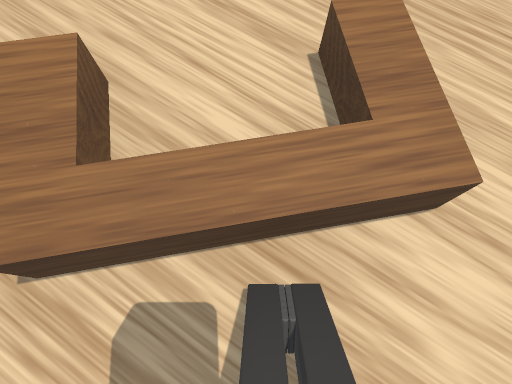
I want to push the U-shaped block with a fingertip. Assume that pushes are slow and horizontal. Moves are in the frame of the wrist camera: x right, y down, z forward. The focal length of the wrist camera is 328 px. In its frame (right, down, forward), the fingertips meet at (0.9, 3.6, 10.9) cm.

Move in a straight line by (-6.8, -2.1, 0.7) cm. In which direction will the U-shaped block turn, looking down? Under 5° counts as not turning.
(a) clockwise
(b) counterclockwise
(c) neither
a

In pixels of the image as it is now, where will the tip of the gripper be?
(87, 234)

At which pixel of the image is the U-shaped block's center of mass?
(230, 152)

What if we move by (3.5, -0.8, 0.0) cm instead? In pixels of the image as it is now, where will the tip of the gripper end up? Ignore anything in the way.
(387, 276)
